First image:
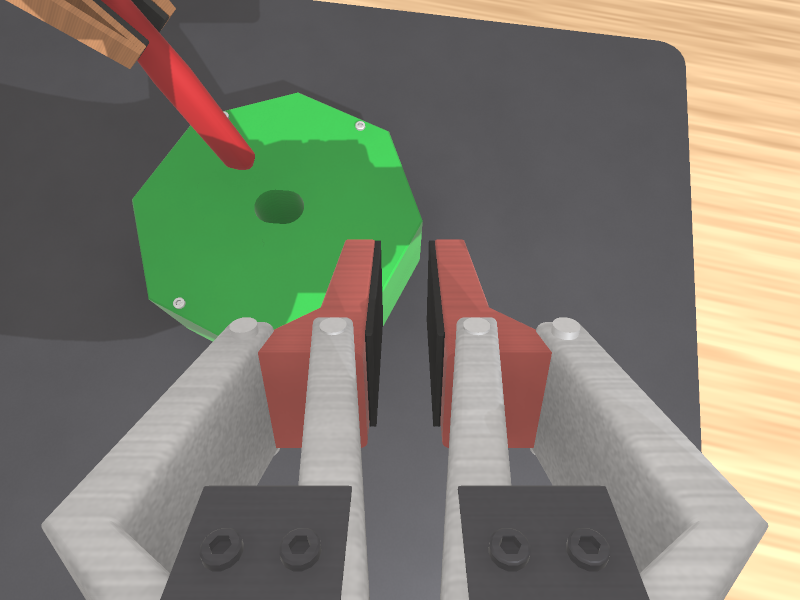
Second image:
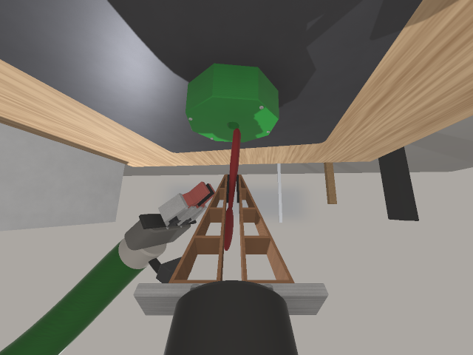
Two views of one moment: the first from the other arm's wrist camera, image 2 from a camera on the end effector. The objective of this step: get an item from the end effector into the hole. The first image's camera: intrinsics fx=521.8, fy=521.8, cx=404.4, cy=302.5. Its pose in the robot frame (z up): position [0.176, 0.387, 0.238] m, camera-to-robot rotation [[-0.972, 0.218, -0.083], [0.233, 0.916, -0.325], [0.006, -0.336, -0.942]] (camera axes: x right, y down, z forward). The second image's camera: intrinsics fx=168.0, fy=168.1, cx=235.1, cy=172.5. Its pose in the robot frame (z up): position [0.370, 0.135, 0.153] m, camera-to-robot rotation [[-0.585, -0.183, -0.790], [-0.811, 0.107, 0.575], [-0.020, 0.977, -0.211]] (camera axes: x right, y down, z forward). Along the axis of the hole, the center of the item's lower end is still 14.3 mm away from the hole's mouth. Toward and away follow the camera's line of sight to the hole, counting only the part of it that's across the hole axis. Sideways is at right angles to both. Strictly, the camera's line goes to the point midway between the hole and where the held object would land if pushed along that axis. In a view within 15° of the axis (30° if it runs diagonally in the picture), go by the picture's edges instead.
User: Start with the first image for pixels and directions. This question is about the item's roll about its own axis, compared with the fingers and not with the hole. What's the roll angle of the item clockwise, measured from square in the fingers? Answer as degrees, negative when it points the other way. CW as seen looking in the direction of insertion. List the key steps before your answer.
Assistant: Across its leading end, its midline runs from [235, 164] to [253, 164]
Square in the fingers, that would run from [236, 162] to [252, 166]
So it's rolled about 16° anticlockwise
Final answer: -16

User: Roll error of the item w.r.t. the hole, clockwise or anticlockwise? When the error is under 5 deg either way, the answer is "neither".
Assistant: neither

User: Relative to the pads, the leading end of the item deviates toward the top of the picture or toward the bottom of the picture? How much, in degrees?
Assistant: Up, 4 deg

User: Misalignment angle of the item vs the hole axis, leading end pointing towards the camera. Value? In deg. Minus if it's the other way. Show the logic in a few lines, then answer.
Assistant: If it were straight, the item would be seen about 38° from end-on
It's seen about 45° from end-on
Its tail end leans 45 - 38 = 7° further from the camera, so its leading end points nearer to the camera
Final answer: 7

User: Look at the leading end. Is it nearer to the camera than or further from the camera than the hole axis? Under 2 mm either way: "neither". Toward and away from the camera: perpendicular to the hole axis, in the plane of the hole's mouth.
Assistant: Further

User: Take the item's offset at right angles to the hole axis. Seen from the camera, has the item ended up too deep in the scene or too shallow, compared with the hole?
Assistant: Too deep

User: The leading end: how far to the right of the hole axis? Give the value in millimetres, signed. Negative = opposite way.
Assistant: -5.8

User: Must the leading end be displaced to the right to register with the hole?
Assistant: Yes

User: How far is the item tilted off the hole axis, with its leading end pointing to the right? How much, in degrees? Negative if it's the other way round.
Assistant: 10

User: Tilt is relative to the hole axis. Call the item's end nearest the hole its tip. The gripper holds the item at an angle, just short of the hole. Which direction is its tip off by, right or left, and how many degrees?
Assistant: Right, 10 degrees

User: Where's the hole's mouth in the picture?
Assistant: [279, 206]

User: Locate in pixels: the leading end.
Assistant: [244, 164]

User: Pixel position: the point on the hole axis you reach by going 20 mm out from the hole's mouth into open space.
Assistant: [267, 180]

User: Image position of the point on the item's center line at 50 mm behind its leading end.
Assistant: [169, 72]

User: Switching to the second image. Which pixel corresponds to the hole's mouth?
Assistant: [233, 125]

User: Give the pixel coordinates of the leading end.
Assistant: [237, 130]

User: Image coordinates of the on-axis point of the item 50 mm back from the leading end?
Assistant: [234, 165]

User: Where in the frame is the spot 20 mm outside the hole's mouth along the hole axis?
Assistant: [232, 139]

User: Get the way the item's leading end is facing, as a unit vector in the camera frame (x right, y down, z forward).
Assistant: [0.08, -0.91, 0.40]

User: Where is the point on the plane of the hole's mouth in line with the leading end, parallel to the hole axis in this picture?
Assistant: [237, 120]

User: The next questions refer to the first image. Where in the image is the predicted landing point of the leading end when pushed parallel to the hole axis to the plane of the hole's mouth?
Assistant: [253, 183]
